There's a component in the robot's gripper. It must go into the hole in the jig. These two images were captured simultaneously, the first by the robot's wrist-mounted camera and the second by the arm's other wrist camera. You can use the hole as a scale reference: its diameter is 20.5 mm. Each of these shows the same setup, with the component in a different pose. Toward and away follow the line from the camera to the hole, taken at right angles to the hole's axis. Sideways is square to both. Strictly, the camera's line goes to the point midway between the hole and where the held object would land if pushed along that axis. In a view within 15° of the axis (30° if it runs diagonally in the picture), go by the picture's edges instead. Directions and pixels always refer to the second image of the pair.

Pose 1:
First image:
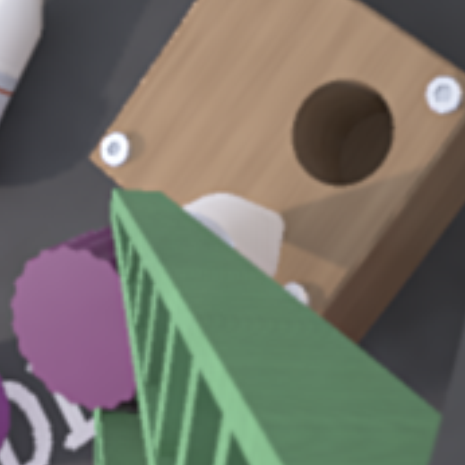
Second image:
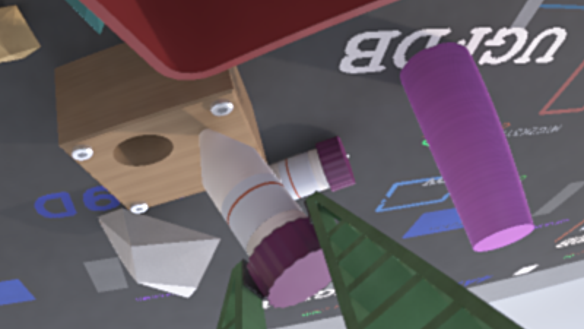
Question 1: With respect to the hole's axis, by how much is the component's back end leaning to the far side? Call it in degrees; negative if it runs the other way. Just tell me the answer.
-14
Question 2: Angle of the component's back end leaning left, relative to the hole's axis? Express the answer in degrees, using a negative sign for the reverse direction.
-17
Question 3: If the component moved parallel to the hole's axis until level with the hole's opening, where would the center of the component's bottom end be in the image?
(205, 132)

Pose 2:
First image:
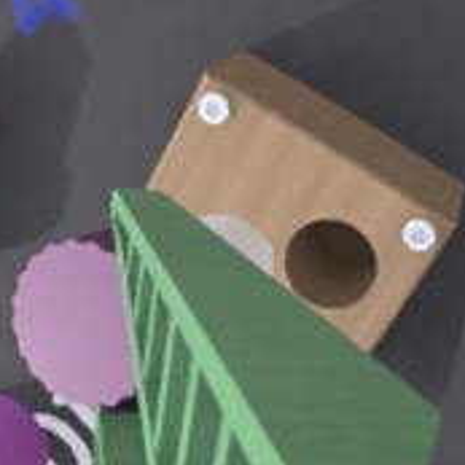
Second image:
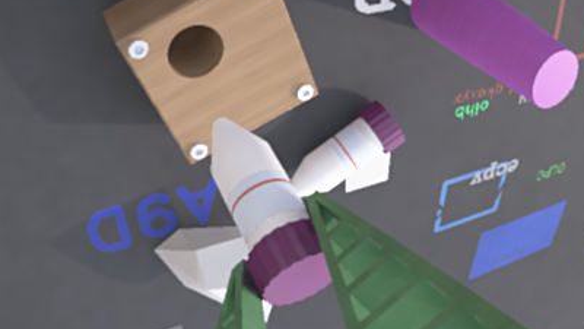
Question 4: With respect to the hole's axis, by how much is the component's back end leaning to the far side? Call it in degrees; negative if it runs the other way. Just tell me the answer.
13
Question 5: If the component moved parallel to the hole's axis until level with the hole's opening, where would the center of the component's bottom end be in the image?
(197, 86)

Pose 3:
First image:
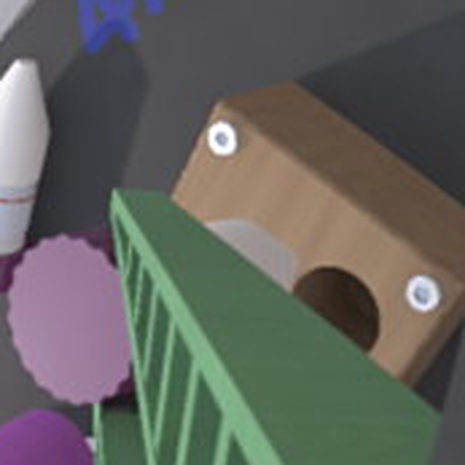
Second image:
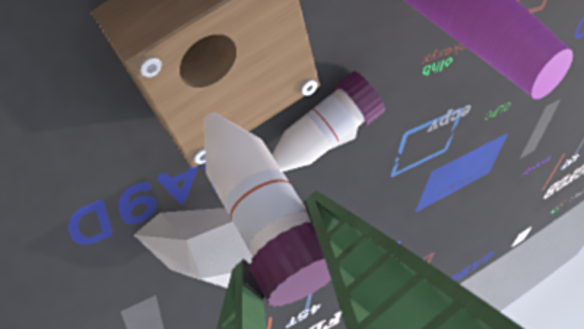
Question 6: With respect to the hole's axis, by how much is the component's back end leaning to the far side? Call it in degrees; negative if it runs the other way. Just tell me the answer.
4
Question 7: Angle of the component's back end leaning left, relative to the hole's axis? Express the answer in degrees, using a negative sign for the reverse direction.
5
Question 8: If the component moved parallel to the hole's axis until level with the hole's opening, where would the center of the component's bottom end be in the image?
(194, 98)
